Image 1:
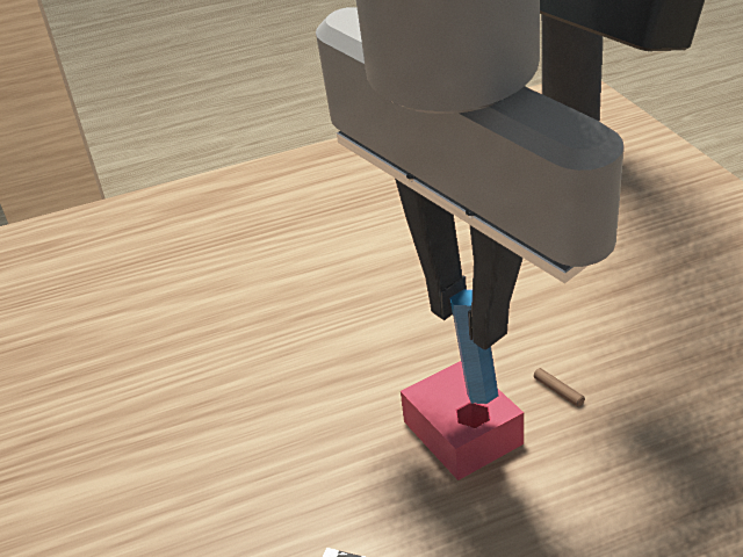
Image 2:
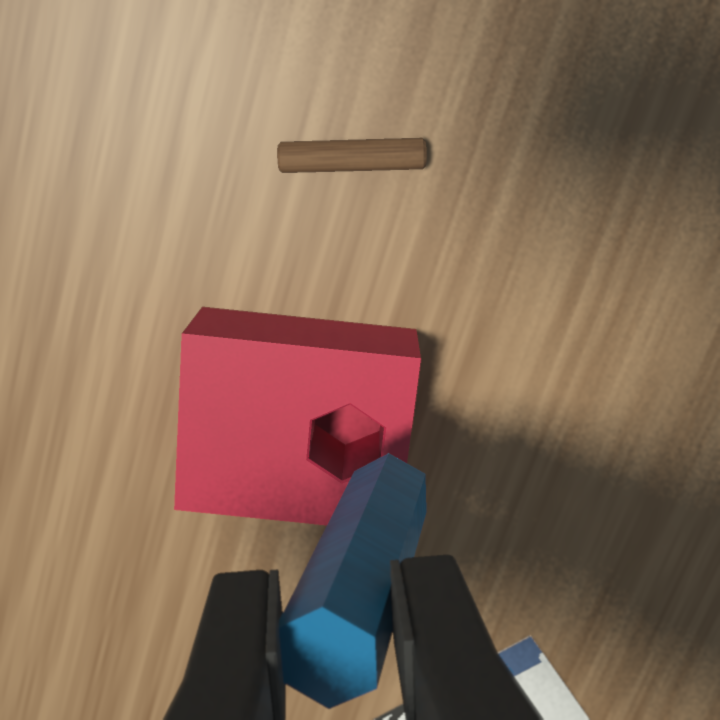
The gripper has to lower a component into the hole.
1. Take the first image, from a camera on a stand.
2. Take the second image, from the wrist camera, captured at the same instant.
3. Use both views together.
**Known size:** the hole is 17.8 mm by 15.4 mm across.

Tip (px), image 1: (482, 394)
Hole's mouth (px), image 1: (473, 414)
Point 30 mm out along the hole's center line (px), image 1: (470, 369)
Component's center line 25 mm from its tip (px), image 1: (475, 350)
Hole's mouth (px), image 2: (346, 444)
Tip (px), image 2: (390, 491)
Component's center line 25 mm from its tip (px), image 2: (365, 555)
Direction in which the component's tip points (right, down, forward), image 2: [0.19, -0.28, 0.94]
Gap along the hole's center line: 20.6 mm
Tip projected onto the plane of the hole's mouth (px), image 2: (388, 448)
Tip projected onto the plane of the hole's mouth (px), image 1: (484, 425)

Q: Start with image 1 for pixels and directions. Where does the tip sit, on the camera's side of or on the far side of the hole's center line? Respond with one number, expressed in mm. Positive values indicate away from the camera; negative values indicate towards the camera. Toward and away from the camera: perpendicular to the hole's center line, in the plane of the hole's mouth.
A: -7.7

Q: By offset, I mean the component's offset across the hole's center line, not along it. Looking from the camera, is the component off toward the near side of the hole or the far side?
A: Near side

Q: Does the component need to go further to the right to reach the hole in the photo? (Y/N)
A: N

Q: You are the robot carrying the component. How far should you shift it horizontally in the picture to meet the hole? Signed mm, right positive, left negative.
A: -5.1 mm

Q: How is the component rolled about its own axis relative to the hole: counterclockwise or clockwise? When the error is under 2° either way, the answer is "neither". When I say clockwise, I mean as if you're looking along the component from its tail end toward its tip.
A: Counterclockwise

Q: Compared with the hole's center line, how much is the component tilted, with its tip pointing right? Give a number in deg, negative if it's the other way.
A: 5

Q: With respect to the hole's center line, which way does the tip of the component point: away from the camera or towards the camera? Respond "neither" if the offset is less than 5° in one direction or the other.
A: Towards

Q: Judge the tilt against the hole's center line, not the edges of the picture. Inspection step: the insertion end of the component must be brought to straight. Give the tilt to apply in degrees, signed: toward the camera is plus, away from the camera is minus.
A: -9°
